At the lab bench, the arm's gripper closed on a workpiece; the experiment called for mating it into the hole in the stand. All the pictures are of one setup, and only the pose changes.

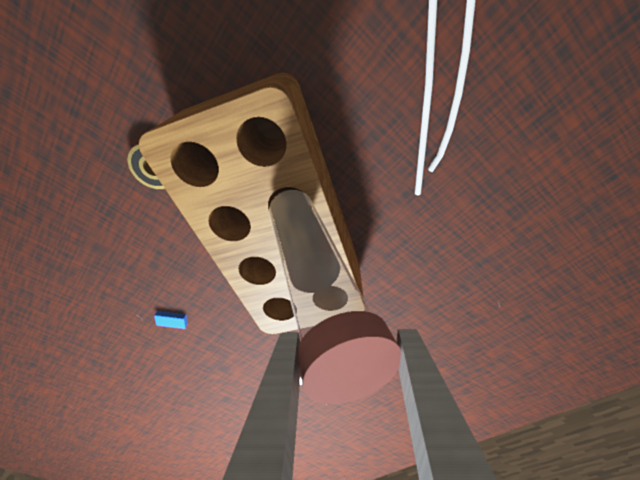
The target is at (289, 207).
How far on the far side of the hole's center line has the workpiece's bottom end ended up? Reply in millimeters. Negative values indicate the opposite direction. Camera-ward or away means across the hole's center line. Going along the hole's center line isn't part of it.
-1.7

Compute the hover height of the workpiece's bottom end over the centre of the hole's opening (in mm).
5.8 mm

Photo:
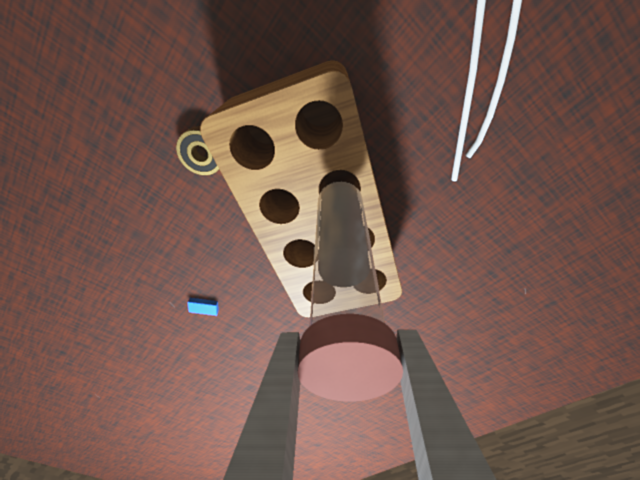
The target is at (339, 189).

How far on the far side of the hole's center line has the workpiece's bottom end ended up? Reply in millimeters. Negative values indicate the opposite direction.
0.0

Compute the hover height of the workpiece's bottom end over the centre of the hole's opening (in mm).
16.0 mm

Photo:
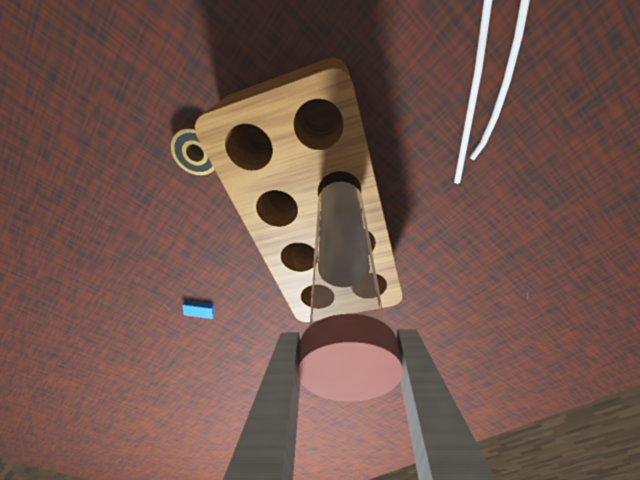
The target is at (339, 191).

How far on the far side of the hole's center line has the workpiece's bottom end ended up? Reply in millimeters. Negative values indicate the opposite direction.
2.2

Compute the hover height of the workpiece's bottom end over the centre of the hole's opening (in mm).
8.7 mm

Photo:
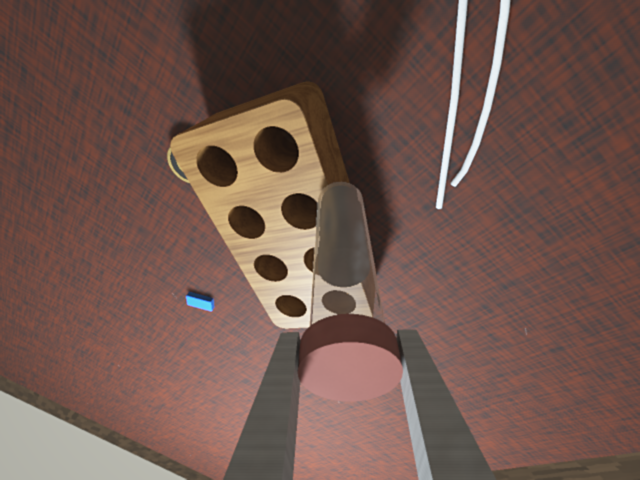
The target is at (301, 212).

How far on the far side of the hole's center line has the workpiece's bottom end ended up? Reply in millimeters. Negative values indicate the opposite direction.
-19.7

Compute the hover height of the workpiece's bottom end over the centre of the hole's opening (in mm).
2.3 mm

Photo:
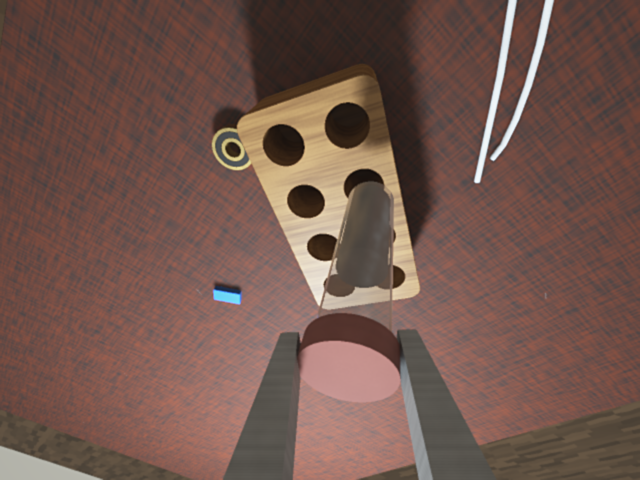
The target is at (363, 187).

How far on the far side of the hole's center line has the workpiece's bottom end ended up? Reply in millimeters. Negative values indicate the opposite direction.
-3.7

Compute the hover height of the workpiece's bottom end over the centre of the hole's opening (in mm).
27.5 mm

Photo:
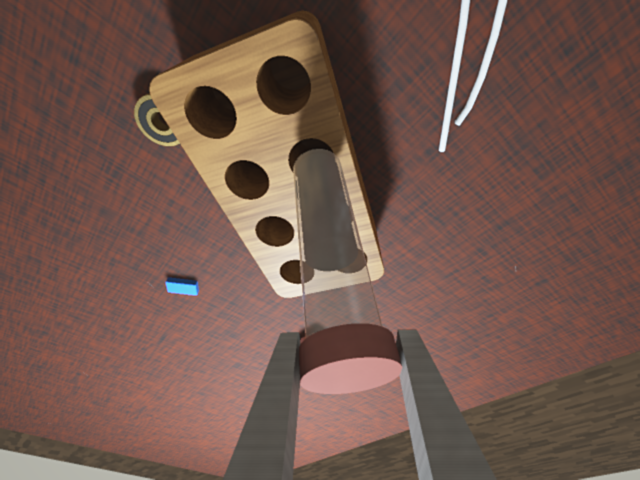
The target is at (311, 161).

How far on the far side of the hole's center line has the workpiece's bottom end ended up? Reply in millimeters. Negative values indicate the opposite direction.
-0.6

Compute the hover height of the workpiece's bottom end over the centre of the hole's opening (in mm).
11.1 mm
